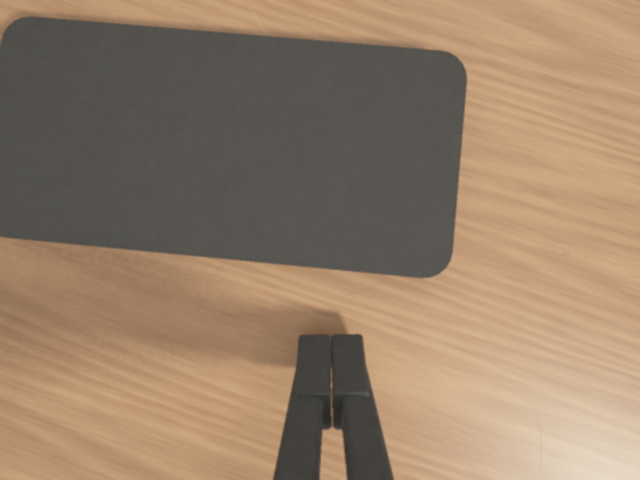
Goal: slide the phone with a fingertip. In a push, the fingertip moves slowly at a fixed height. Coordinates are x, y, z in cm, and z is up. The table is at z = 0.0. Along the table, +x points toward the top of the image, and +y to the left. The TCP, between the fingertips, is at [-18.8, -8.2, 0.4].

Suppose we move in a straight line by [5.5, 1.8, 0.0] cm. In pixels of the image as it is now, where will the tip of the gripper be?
[278, 192]

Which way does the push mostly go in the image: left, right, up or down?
up

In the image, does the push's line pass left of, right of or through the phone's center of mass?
Right of it

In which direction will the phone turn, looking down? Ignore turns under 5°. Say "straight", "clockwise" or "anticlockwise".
anticlockwise
